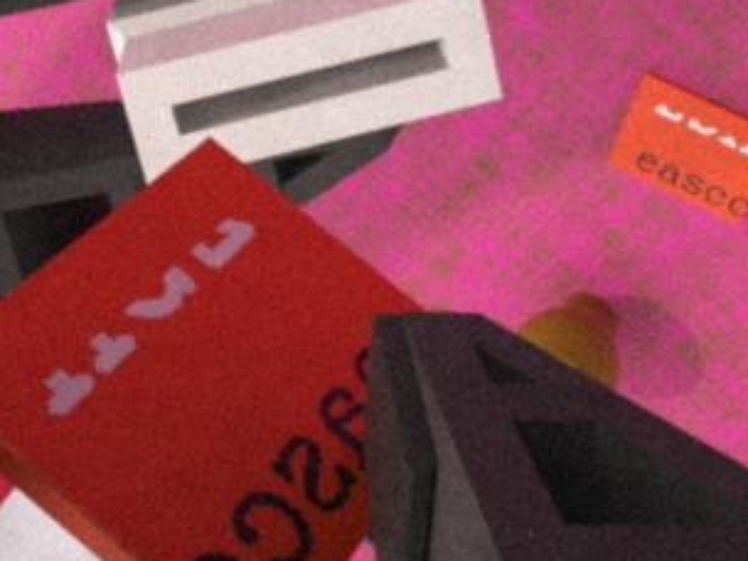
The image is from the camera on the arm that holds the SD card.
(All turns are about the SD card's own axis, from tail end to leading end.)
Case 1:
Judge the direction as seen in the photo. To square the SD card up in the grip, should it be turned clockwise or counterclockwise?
counterclockwise

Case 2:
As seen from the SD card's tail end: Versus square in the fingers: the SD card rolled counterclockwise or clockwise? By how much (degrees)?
clockwise, 27°

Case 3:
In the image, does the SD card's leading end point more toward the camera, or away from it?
away

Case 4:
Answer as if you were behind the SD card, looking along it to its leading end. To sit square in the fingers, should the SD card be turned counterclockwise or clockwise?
counterclockwise

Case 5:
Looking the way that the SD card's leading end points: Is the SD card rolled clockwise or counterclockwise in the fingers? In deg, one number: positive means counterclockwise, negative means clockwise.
-27
